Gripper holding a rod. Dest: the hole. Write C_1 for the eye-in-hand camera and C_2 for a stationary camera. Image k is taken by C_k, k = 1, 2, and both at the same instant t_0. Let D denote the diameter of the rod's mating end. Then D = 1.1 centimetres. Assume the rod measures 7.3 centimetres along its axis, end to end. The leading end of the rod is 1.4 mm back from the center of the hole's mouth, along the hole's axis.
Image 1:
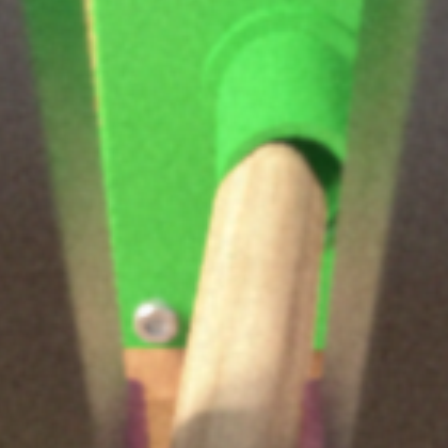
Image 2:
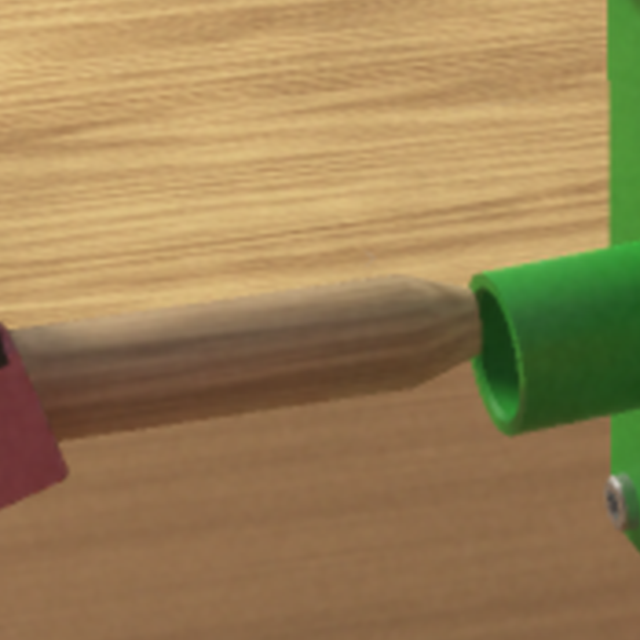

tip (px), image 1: (275, 175)
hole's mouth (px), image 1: (292, 194)
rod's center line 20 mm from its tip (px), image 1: (259, 291)
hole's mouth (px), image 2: (494, 354)
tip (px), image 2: (472, 321)
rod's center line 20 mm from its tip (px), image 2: (266, 351)
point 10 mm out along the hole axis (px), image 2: (395, 374)
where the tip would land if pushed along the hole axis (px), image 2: (486, 318)
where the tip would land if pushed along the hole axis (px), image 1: (275, 167)
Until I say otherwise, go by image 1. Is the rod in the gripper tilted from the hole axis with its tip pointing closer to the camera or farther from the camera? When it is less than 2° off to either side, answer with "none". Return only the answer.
none
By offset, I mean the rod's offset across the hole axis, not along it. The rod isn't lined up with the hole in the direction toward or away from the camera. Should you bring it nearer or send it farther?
Farther
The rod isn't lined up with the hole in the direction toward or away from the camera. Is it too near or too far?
Too near
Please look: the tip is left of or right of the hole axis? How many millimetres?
1.6 mm left
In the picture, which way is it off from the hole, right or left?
left
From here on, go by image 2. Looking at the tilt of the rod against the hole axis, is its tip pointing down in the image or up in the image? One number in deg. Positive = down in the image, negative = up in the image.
+3
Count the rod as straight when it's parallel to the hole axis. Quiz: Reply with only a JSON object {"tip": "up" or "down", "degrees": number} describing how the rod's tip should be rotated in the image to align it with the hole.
{"tip": "up", "degrees": 3}
